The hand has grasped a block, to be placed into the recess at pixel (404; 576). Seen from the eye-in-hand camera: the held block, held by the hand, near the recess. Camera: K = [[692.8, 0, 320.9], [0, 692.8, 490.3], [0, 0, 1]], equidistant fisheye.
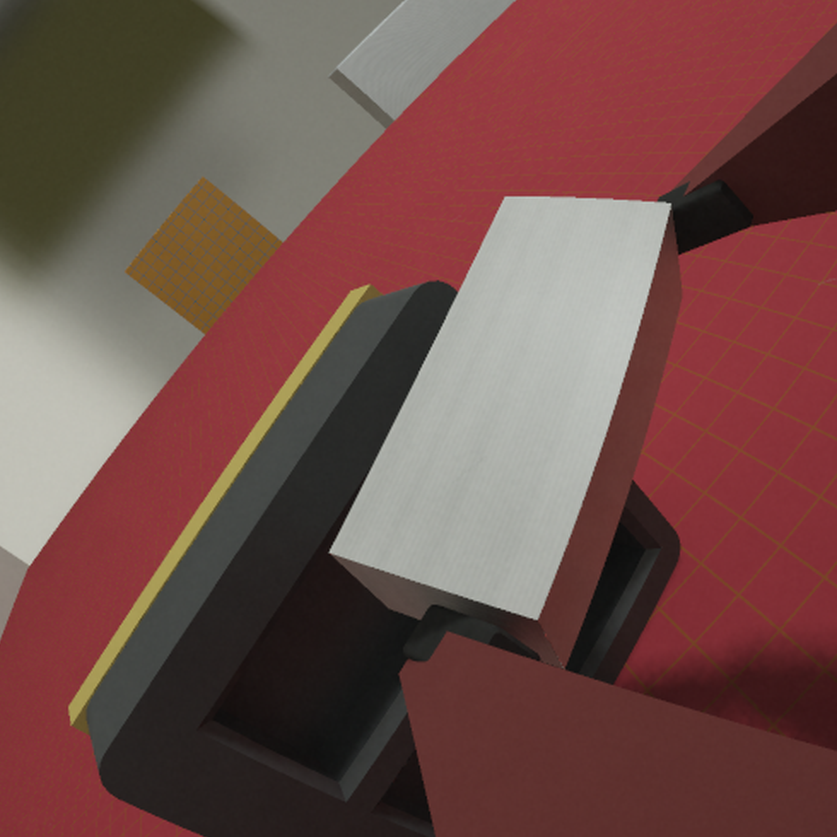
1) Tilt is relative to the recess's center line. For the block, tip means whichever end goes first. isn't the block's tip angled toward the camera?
yes

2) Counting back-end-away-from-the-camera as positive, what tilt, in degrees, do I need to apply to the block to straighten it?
-29 degrees

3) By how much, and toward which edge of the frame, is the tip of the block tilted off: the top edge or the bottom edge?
3° toward the top edge

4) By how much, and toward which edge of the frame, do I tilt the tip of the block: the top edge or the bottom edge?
3° toward the bottom edge

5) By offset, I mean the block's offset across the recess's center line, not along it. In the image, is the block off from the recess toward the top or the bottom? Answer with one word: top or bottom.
top

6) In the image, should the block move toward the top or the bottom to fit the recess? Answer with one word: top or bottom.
bottom
